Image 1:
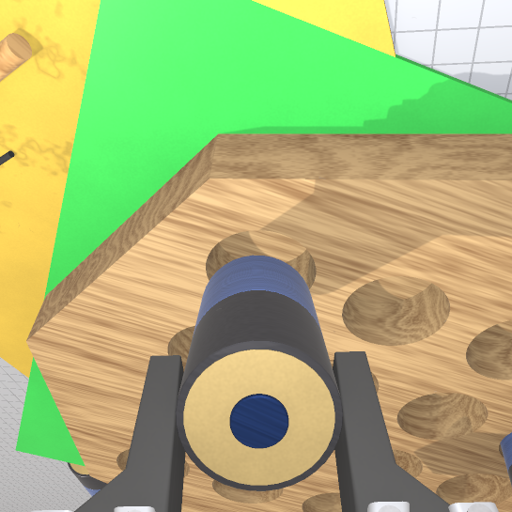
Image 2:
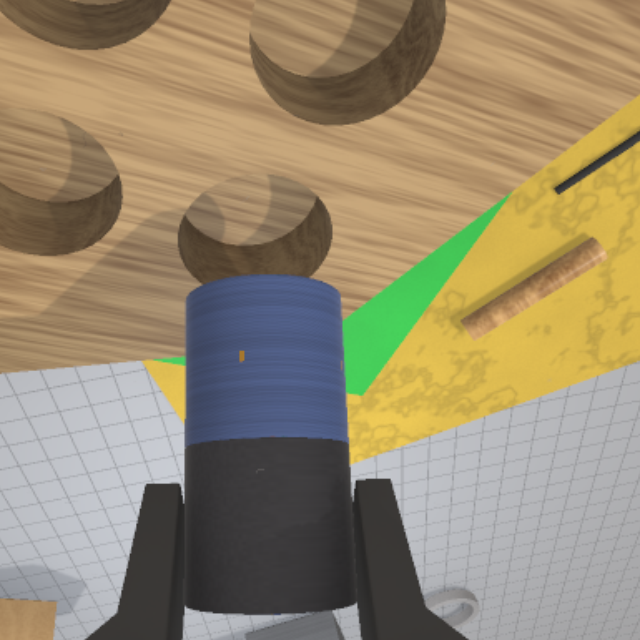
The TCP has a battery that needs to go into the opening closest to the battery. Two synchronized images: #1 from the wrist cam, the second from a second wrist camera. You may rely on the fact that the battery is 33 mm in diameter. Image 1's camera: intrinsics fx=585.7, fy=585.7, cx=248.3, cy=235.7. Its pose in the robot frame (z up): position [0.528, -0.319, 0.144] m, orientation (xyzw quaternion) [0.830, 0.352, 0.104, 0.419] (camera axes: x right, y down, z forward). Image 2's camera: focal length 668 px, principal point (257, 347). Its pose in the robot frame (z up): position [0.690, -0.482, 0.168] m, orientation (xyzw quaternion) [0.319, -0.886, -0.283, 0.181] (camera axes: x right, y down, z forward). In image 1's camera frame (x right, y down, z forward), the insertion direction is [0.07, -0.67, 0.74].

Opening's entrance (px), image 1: (260, 271)
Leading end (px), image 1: (256, 308)
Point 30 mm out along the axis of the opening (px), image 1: (254, 347)
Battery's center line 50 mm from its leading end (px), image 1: (258, 391)
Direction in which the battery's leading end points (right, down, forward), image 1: [0.01, -0.24, 0.97]
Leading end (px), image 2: (263, 299)
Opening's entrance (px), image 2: (255, 241)
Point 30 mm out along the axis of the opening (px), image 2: (268, 335)
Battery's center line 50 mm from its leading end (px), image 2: (269, 543)
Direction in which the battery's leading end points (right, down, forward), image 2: [-0.02, -0.97, 0.25]
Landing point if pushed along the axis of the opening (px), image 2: (256, 248)
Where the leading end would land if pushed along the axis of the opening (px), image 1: (260, 266)

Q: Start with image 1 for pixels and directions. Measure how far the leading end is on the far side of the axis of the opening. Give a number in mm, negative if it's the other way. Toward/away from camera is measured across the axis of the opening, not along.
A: -2.1

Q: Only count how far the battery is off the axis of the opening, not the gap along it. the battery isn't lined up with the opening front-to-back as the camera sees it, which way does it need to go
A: back, away from the camera

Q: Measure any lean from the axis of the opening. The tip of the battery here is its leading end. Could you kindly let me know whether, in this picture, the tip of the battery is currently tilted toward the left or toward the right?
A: The tip is tilted toward the left.

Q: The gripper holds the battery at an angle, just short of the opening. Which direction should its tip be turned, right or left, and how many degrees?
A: Right, 2 degrees

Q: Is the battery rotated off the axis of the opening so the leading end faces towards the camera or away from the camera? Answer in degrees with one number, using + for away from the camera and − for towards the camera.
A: 28

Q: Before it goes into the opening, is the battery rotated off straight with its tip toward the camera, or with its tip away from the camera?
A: It's rotated with its tip away from the camera.
